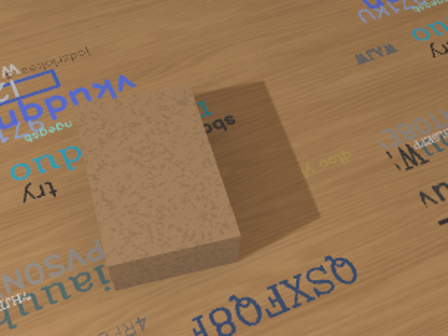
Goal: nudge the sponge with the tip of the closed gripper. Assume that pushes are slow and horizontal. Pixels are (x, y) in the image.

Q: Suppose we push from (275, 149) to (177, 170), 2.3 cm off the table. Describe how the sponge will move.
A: It slides along with almost no turn.
